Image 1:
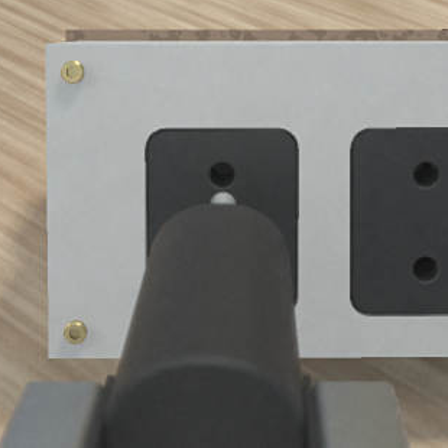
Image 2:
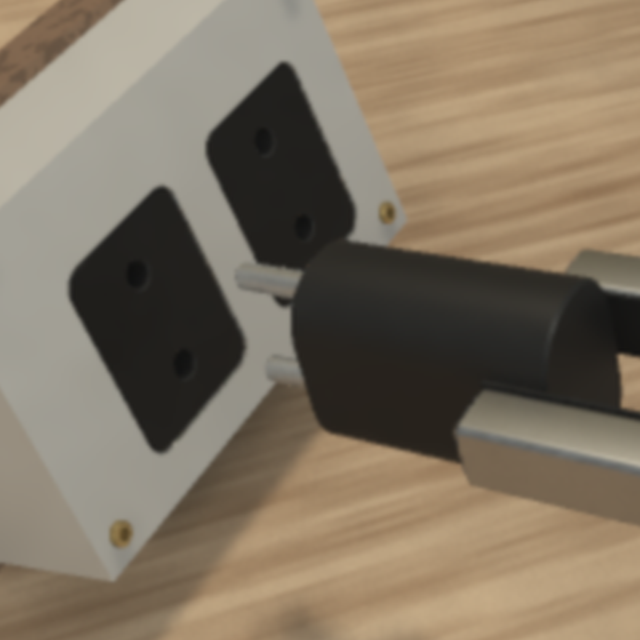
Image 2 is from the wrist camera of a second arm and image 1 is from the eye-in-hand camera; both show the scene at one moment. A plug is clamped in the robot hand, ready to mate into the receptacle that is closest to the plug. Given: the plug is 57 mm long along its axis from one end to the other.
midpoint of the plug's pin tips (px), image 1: [223, 254]
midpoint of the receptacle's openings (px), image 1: [222, 222]
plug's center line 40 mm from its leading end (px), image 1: [212, 395]
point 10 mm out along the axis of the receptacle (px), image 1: [220, 235]
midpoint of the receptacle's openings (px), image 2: [162, 319]
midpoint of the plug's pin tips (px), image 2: [256, 322]
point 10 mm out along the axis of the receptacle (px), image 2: [206, 320]
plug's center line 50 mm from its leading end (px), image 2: [539, 377]
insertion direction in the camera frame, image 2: [-0.74, 0.01, 0.67]
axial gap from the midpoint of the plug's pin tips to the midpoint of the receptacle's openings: 19.8 mm
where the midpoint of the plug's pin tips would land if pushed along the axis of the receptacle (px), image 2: [167, 320]
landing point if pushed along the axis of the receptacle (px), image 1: [226, 227]
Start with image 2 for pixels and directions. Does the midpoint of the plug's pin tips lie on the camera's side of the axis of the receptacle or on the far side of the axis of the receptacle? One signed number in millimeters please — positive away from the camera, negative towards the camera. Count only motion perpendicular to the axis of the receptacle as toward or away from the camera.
+1.2
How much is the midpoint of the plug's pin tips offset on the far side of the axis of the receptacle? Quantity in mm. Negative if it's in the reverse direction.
+1.2
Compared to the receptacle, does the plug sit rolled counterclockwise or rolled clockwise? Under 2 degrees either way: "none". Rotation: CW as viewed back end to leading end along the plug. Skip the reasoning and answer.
none
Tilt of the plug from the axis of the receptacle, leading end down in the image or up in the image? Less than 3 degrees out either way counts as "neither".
up
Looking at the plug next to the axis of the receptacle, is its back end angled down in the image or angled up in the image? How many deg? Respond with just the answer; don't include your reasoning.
down, 8 degrees
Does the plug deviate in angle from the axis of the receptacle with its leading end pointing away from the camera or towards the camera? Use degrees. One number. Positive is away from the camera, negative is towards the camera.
-6
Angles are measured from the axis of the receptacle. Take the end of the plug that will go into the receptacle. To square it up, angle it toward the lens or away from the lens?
Away from the lens
